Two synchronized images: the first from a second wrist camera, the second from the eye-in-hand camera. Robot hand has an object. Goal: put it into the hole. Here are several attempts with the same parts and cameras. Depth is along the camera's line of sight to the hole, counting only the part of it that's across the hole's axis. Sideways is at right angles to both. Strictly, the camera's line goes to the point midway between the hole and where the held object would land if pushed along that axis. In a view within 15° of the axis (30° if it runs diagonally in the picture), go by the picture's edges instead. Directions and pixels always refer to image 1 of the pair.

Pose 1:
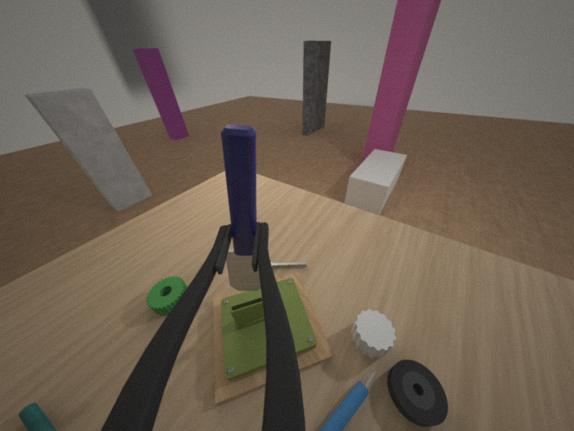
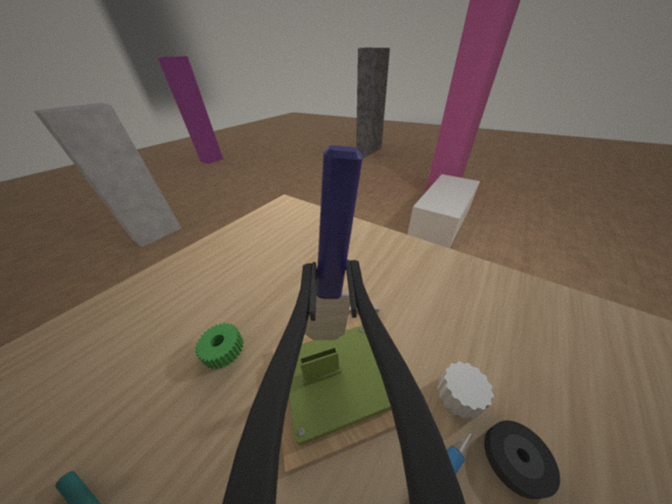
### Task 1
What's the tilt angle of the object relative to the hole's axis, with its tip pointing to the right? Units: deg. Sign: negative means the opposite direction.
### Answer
-8

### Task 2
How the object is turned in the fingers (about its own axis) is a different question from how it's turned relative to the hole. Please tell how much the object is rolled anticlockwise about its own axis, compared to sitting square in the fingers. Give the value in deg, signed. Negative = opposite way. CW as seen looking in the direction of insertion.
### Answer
0

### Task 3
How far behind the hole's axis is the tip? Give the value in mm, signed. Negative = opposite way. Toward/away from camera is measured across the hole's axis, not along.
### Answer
-6
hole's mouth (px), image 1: [246, 304]

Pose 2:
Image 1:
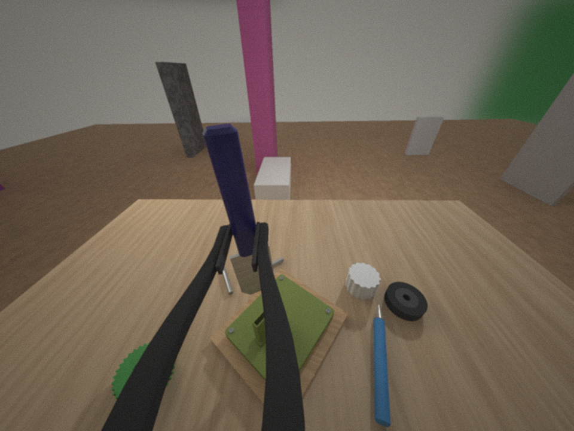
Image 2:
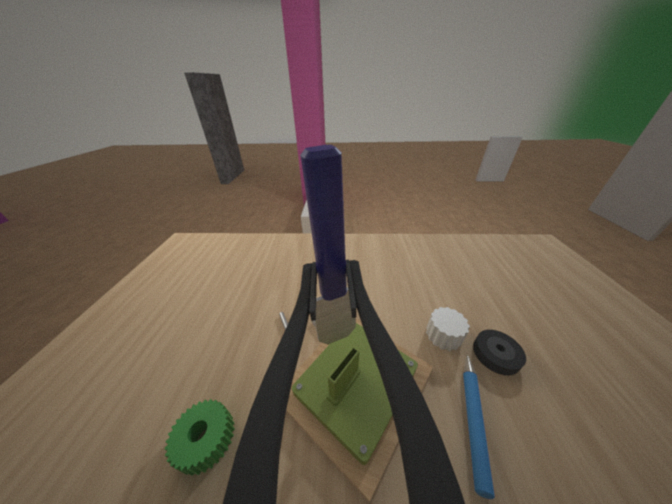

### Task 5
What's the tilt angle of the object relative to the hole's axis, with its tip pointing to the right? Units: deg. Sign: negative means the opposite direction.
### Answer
2

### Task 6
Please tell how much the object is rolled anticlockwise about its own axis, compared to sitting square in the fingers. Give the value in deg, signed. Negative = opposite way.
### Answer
20

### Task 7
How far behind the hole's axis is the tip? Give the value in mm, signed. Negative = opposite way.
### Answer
5
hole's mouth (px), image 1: [267, 310]

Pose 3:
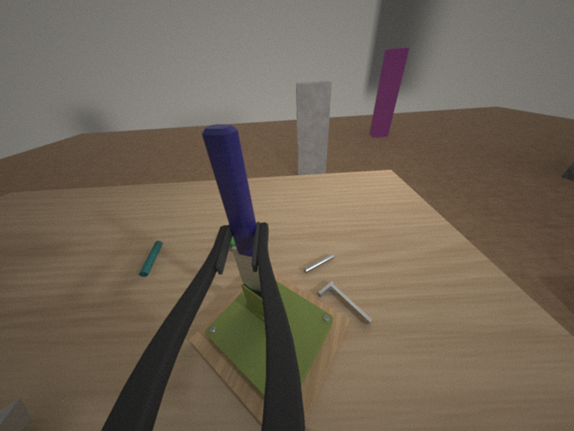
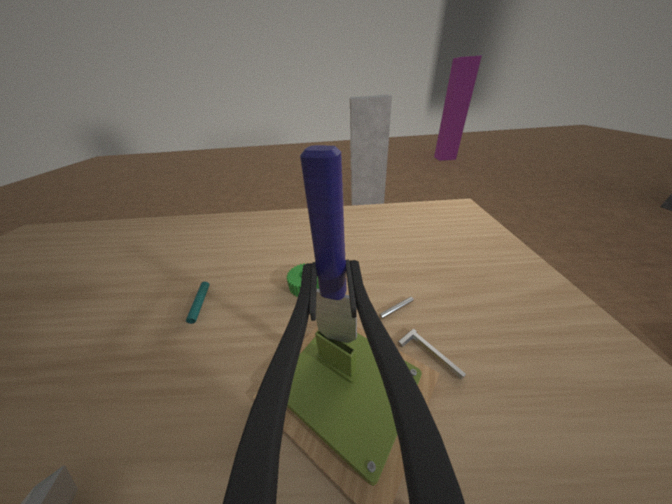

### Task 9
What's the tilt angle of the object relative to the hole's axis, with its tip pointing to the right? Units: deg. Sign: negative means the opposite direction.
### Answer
0

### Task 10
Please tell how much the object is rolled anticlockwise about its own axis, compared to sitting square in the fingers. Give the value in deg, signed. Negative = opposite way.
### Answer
-21

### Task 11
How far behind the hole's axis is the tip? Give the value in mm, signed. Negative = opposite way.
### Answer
0
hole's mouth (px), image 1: [256, 291]

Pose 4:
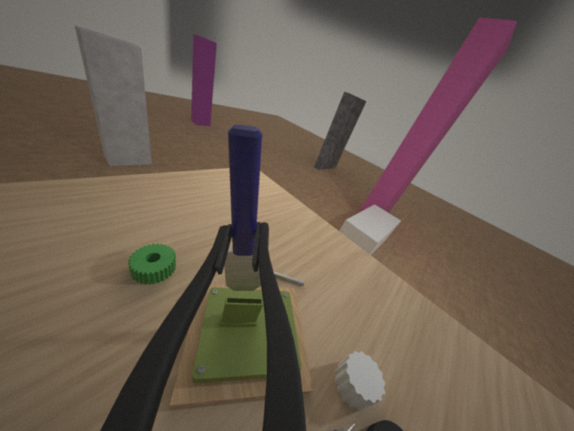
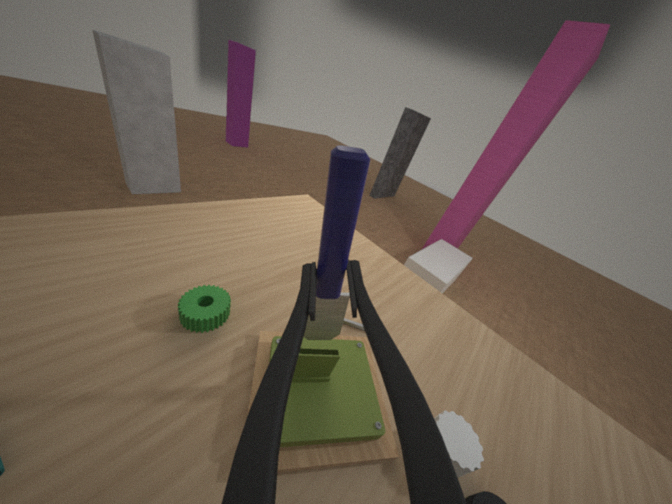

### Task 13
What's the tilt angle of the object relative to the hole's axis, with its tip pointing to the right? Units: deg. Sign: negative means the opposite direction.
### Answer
9

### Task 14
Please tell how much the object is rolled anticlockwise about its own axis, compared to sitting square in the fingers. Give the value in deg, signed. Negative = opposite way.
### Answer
2

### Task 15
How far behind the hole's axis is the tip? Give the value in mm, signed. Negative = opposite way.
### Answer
2
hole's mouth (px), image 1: [244, 300]
